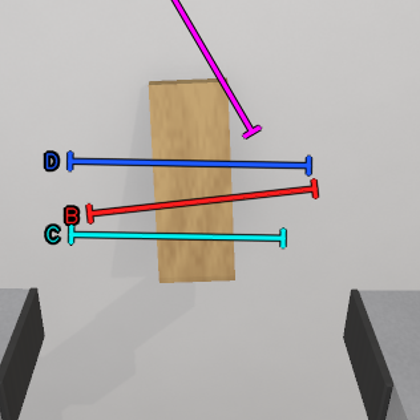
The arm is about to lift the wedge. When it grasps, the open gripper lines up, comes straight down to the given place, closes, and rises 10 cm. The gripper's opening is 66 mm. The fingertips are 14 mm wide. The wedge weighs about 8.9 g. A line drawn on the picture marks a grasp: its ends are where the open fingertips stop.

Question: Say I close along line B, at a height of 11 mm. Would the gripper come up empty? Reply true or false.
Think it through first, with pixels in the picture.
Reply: Open fingertips: (89, 213) and (314, 188)
Way in: clear.
The fingers overlap it by 5 mm from their tips.
Width at the pads: 22 mm
Once gripped, the pads press on it about 5° from head-on.
Weight: about 8.9 g
Center of mass: (193, 196), 1 mm horizontally from the middle of where it's gripped
The pads can hold that.
Answer: false
